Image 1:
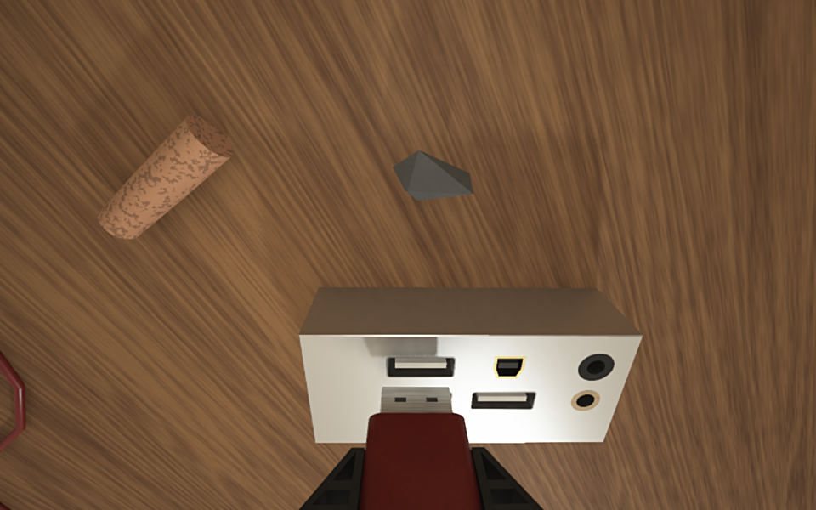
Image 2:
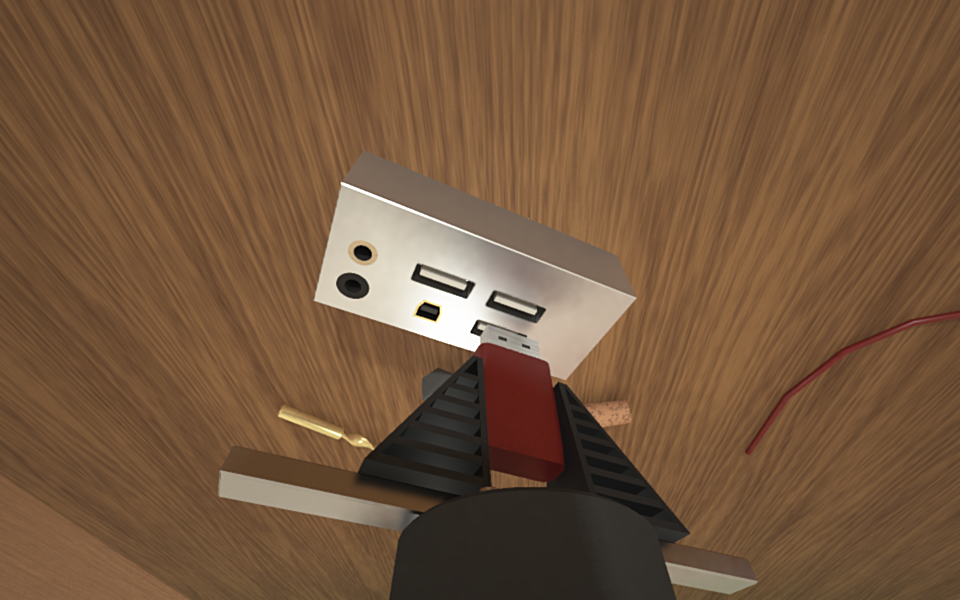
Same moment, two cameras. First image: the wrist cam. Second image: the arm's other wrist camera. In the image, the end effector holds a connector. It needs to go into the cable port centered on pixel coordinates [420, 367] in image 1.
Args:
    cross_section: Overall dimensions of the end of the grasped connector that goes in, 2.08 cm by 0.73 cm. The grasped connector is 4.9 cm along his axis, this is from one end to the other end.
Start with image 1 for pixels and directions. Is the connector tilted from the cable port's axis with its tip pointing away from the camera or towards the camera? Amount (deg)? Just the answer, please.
0°
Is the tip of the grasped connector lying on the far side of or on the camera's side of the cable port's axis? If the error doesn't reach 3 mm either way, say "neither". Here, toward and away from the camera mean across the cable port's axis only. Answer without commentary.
Far side
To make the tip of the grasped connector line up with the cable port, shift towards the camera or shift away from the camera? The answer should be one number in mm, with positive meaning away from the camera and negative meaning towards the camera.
-5
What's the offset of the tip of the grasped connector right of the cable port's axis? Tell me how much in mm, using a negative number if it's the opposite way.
-2
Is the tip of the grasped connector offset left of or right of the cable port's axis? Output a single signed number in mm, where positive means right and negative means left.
-2
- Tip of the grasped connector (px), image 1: (415, 394)
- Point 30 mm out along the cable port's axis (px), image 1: (426, 455)
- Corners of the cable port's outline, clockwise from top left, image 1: (387, 357), (455, 357), (453, 376), (387, 376)
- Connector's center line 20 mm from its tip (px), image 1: (417, 455)
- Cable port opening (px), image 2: (498, 334)
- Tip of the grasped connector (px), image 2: (509, 339)
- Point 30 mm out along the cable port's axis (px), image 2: (500, 397)
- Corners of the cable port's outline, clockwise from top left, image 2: (477, 318), (527, 335), (518, 349), (468, 332)
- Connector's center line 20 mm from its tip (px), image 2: (511, 381)
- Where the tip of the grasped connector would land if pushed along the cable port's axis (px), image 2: (508, 327)
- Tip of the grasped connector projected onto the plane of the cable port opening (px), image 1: (414, 378)
